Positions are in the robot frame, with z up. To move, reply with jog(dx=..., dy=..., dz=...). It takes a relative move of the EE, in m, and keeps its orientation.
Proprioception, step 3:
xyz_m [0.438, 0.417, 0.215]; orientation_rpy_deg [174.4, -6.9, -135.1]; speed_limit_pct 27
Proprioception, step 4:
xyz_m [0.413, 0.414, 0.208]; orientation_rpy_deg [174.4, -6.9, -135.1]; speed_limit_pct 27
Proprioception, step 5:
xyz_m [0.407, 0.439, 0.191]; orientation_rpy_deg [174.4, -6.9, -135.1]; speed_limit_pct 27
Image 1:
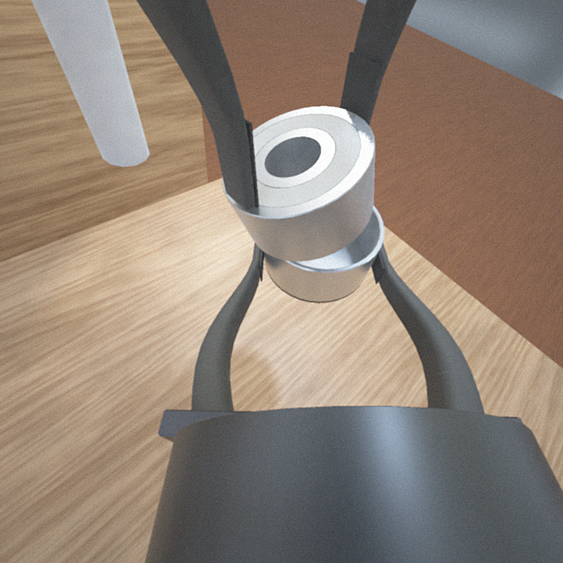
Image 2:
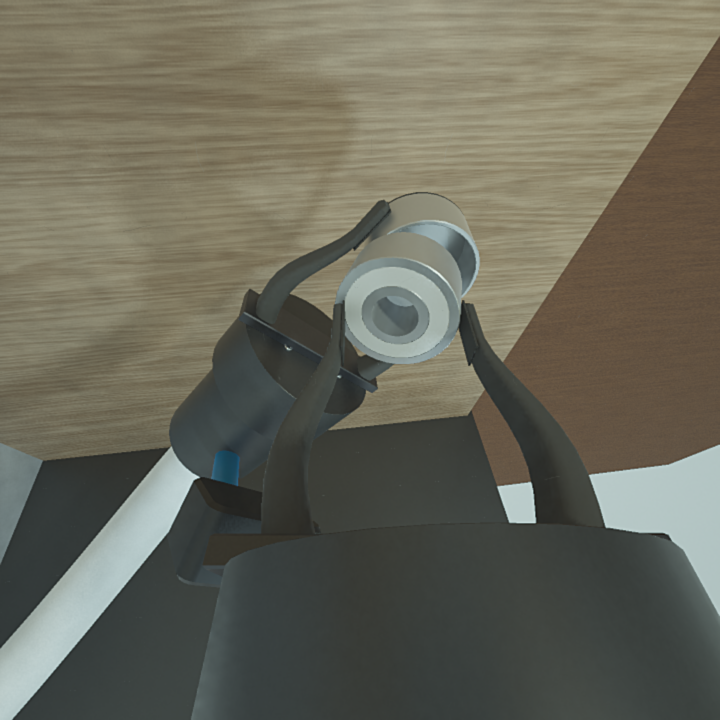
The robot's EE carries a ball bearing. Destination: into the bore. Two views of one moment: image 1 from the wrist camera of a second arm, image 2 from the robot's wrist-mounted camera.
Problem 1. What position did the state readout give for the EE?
[0.407, 0.439, 0.191]

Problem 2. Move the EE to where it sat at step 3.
jog(dx=0.031, dy=-0.022, dz=0.024)

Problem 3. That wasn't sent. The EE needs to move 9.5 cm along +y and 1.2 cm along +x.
jog(dx=0.012, dy=0.095, dz=0.000)
